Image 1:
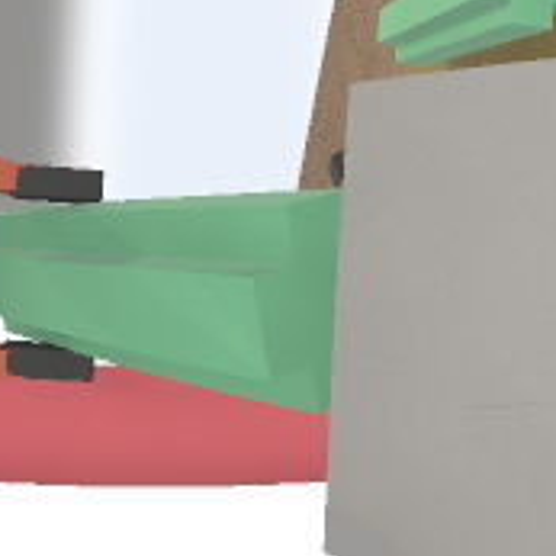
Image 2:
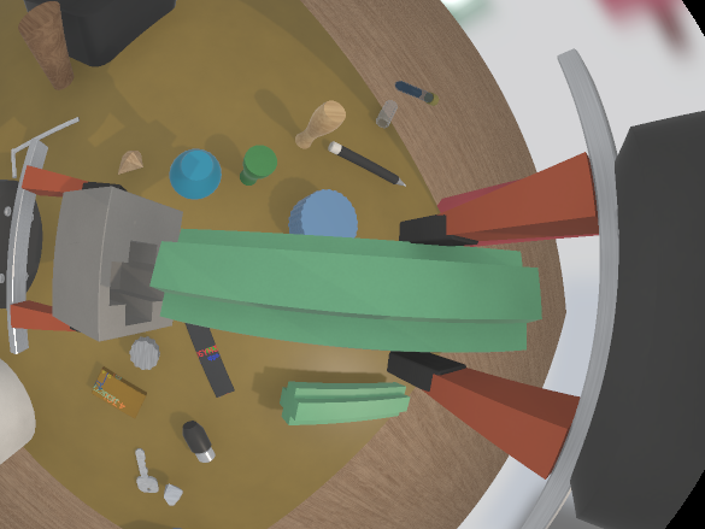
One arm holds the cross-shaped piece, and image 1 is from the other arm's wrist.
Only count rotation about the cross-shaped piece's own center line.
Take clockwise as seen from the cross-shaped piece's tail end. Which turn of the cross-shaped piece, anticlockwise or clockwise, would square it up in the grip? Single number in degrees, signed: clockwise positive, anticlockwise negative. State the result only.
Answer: -16

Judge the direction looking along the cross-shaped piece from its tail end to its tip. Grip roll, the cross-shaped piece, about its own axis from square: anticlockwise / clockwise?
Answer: Clockwise

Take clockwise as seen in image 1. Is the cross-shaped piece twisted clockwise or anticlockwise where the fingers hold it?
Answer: Anticlockwise

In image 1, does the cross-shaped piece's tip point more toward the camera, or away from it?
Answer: Toward

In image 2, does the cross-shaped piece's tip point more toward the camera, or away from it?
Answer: Away
